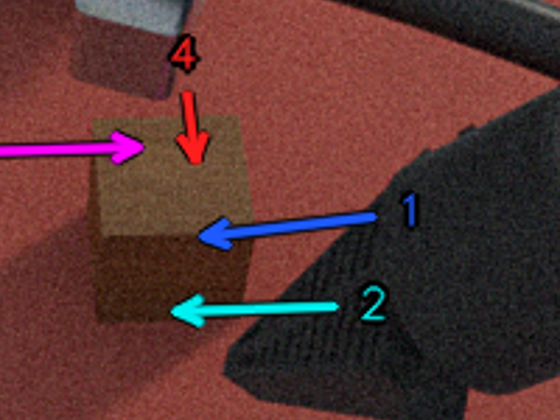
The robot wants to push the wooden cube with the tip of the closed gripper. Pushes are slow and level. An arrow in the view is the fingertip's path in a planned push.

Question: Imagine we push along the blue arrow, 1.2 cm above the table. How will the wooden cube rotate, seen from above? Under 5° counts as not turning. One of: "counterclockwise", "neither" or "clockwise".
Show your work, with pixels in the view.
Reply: The push goes from (372, 216) to (204, 236).
In the view, it goes mostly left.
The center of mass is at (167, 219). Projected to the push's height, it's at (164, 241).
The push's line passes through the center of mass.
Pushing left, through the center of mass, slides it with almost no turn.
Answer: neither
